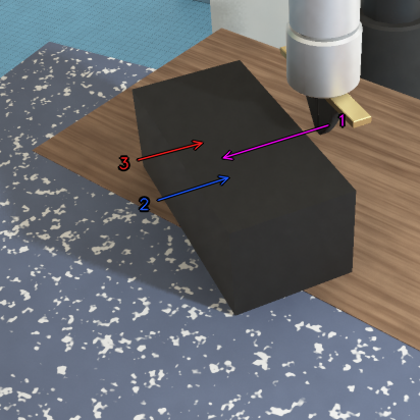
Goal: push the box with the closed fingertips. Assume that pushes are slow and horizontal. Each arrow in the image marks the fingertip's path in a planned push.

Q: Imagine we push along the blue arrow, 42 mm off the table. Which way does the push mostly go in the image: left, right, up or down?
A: right

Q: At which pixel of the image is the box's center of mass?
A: (237, 177)

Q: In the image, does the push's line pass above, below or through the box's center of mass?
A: Through it

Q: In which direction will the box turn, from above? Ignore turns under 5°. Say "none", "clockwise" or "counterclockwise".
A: none
